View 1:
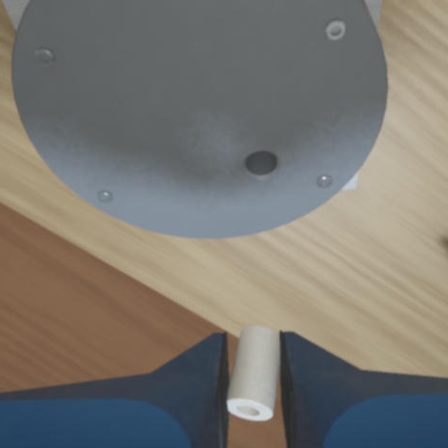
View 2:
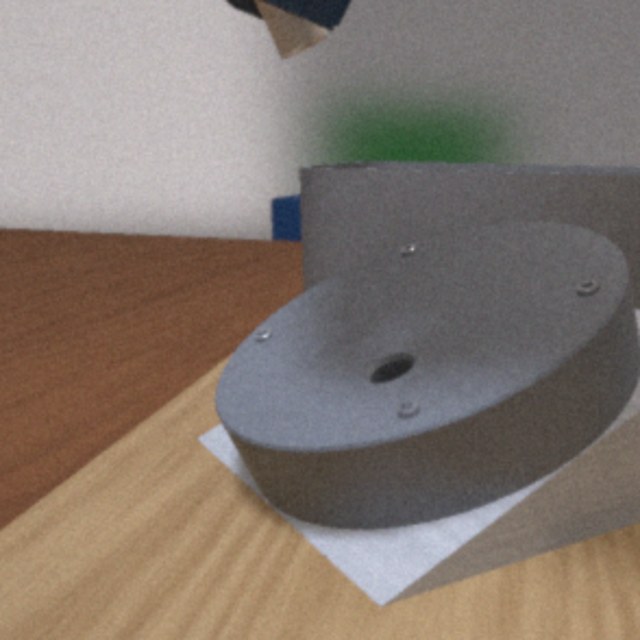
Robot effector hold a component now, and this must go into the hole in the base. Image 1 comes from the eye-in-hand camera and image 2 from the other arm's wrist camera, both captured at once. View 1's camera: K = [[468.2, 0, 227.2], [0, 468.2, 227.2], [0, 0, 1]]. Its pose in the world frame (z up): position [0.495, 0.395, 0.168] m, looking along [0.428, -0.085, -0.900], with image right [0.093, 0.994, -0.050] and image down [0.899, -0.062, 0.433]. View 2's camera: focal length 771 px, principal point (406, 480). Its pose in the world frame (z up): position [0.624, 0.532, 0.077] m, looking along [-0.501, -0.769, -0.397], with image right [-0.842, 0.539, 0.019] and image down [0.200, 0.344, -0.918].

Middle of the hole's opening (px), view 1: (261, 165)
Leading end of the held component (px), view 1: (262, 337)
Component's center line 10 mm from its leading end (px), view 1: (253, 384)
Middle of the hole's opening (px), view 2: (389, 368)
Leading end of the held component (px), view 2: (304, 47)
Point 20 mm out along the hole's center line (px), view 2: (356, 283)
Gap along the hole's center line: 60.9 mm
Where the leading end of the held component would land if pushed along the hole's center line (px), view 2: (414, 347)
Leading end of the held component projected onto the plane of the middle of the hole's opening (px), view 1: (253, 145)
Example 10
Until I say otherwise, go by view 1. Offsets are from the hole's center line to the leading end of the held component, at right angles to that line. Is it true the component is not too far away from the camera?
Yes
